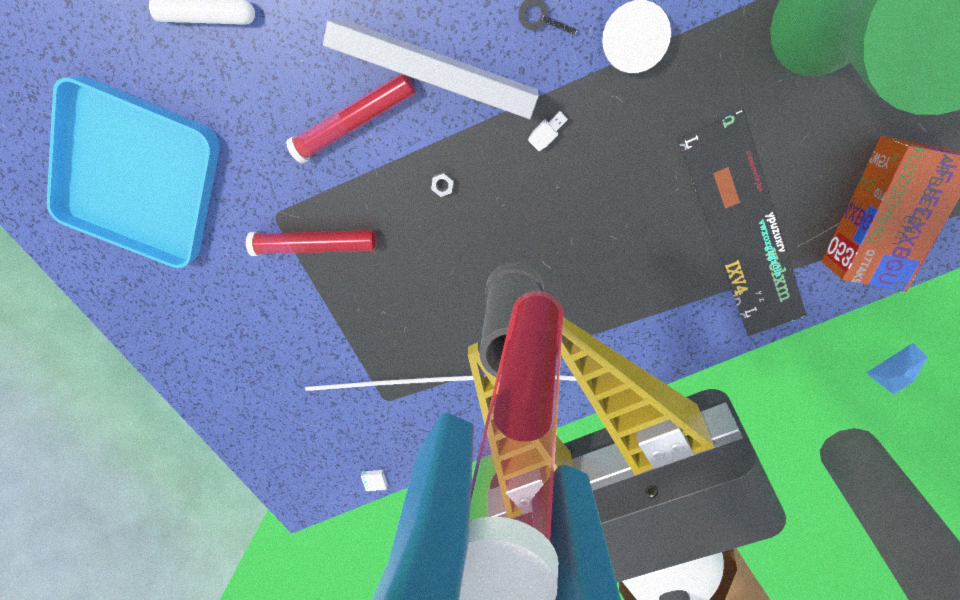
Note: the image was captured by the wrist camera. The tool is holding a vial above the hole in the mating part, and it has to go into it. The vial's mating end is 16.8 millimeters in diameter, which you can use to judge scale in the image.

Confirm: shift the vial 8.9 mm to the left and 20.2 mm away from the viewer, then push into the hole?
Not yet. Tilt the vial's rear end 4.3 deg to the right, pivoting on its tip. Then make that move, and slide it straight in.
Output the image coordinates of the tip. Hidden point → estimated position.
(537, 312)
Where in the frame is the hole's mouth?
(510, 355)
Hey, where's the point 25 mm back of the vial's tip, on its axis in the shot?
(532, 350)
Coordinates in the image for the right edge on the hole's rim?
(535, 356)
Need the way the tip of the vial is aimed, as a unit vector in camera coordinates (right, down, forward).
[0.15, -0.42, 0.89]
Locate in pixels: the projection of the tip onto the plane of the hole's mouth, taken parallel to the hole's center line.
(537, 305)
